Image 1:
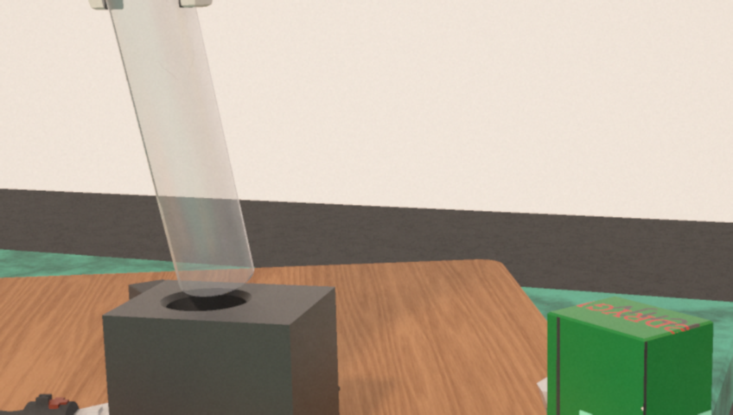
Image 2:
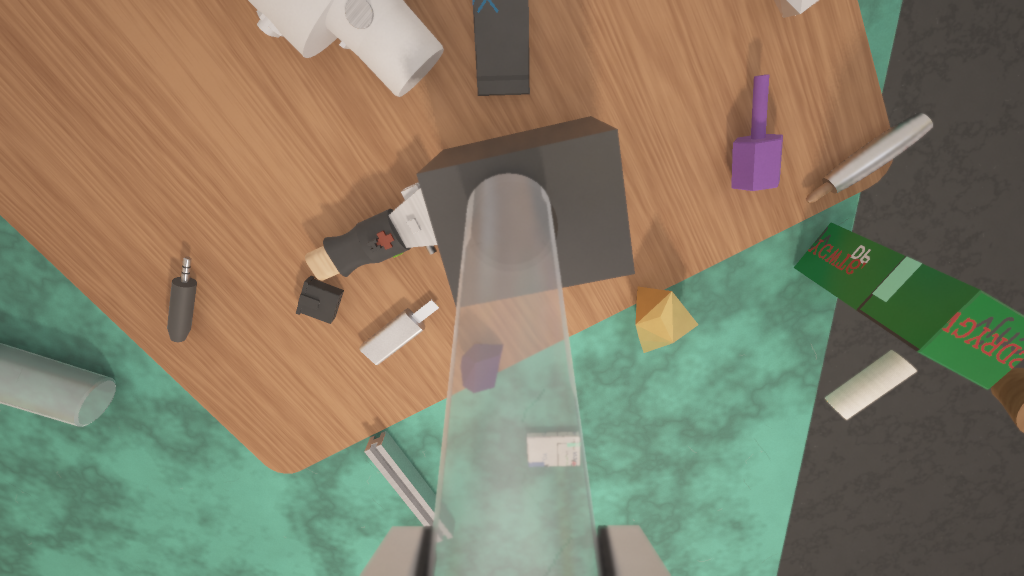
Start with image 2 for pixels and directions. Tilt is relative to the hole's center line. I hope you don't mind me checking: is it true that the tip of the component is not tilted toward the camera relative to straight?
No
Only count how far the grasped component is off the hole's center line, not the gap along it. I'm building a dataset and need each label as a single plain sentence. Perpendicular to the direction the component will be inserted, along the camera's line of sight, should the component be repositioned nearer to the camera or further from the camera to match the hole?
It should be repositioned further from the camera.
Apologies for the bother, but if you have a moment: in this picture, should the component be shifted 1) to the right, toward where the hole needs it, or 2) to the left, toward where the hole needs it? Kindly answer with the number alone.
1
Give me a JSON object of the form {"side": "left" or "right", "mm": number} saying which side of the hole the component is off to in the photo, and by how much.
{"side": "left", "mm": 1}
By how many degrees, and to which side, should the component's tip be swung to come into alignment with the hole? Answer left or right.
2.6 degrees, right
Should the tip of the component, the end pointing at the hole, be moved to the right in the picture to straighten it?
Yes
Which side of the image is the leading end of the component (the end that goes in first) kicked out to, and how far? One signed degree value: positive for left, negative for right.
2.6°
